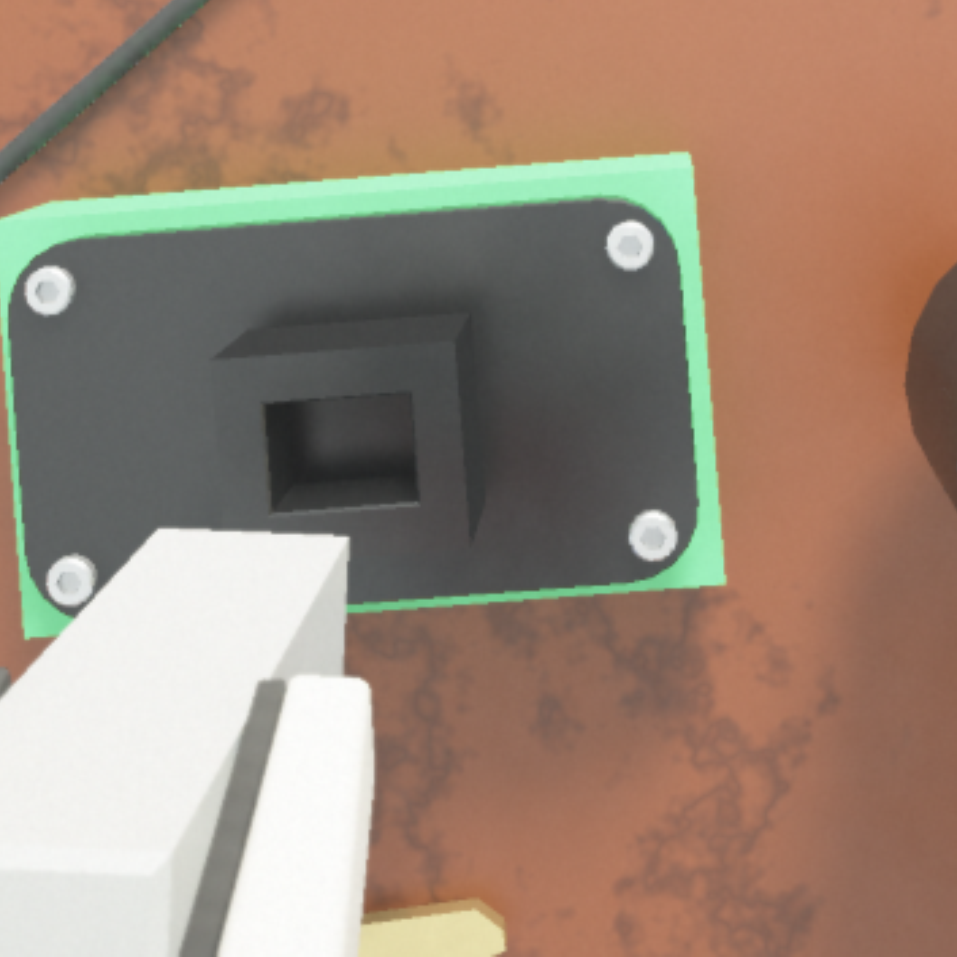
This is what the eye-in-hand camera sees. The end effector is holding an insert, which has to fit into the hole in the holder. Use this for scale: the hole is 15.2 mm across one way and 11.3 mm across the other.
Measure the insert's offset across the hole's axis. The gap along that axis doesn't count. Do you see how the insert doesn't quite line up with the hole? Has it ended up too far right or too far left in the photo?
It's ended up too far right.

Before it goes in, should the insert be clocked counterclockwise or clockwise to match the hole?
counterclockwise

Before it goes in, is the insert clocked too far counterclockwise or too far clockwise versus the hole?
clockwise

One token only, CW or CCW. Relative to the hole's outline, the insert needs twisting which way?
CCW
